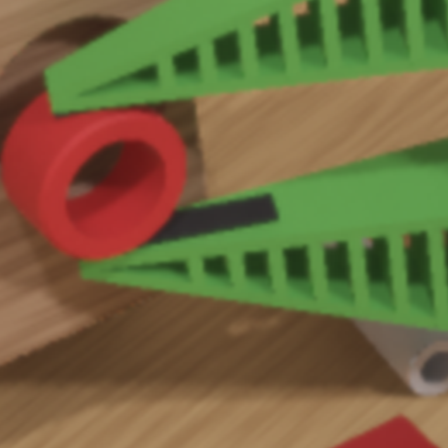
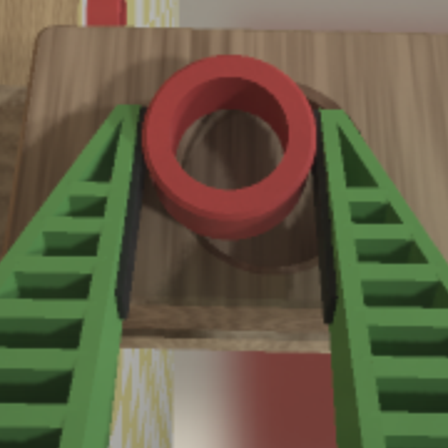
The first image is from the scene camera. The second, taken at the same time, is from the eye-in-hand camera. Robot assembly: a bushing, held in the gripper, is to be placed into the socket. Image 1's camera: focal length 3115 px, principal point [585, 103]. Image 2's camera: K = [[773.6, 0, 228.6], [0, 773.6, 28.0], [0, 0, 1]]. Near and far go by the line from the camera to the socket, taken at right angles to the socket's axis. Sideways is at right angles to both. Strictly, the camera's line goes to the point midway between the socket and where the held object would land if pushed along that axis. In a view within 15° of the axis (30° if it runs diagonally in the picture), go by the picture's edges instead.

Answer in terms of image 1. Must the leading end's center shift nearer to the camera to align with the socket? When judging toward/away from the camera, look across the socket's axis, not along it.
Yes
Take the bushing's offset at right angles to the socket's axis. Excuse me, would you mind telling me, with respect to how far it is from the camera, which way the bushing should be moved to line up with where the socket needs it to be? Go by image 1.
Nearer the camera
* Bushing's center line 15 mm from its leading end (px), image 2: [229, 132]
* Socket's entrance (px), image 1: [77, 109]
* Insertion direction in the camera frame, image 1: [-0.58, -0.43, 0.69]
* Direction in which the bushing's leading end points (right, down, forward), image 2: [0.01, 0.46, 0.89]
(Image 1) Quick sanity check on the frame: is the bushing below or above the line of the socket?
Below
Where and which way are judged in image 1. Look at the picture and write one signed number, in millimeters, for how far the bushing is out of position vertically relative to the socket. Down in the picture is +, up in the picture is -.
+6 mm
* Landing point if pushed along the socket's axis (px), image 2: [229, 160]
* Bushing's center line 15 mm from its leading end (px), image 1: [114, 187]
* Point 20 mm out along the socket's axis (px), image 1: [130, 158]
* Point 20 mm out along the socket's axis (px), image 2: [278, 135]
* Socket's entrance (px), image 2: [271, 171]
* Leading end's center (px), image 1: [75, 149]
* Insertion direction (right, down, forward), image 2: [-0.01, 0.46, 0.89]
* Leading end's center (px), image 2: [229, 159]
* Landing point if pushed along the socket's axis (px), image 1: [74, 148]
